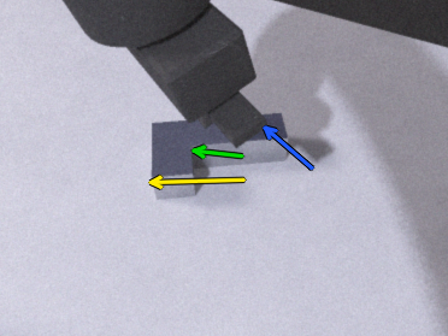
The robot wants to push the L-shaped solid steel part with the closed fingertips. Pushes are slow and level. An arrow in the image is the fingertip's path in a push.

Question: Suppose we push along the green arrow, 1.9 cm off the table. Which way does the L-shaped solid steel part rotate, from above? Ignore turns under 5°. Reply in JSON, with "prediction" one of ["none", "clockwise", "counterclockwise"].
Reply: {"prediction": "none"}
